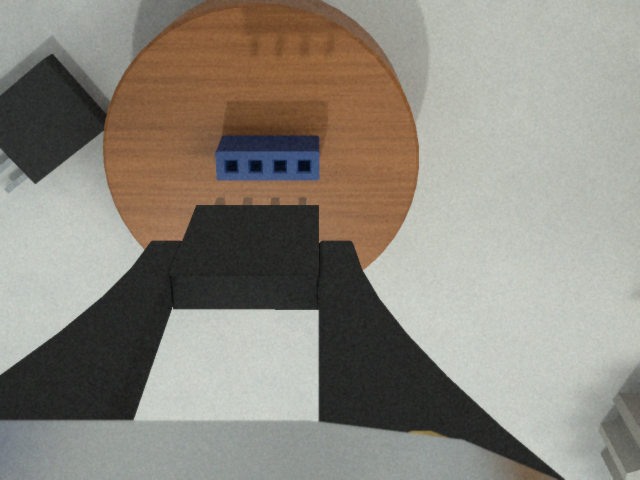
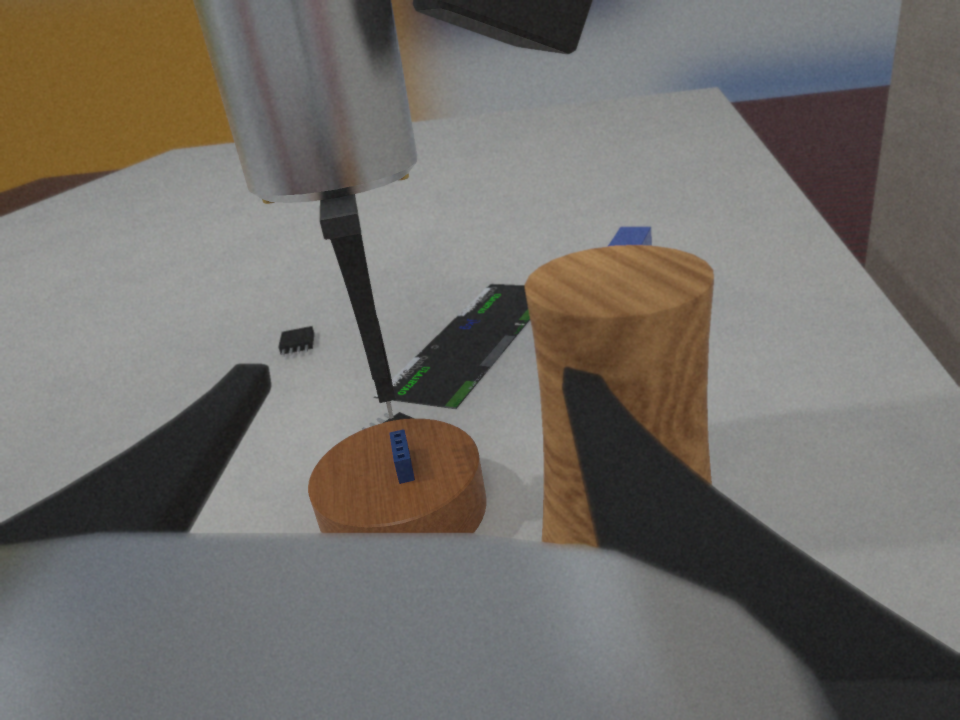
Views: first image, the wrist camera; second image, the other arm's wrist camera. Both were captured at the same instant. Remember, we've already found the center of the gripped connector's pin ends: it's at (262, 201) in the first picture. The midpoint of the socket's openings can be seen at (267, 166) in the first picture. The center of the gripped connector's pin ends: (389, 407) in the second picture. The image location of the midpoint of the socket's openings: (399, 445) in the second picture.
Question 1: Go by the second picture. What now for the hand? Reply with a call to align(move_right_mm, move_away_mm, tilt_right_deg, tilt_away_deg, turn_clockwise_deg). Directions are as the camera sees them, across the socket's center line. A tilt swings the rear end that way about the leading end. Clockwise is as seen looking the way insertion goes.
align(0.2, 0.1, 0, 0, 0)
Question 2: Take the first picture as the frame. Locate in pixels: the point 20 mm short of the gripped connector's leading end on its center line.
(252, 249)
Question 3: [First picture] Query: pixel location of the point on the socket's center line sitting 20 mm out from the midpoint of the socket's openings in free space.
(260, 203)
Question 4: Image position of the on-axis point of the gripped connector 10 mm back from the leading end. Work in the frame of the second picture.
(384, 385)
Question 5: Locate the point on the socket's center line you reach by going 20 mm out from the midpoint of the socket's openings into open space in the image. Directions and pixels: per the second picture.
(389, 403)
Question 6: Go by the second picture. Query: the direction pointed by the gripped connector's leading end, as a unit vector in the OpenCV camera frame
[0.14, 0.87, 0.47]
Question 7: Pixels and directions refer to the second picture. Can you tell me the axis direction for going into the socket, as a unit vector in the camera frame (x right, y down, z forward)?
[0.14, 0.87, 0.47]
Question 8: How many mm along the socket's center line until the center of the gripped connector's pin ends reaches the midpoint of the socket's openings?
18 mm
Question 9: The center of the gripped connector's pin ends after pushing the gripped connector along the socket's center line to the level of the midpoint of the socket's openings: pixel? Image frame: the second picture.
(398, 445)
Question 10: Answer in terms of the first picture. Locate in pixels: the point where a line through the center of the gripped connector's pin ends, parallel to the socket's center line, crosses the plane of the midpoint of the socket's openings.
(268, 167)
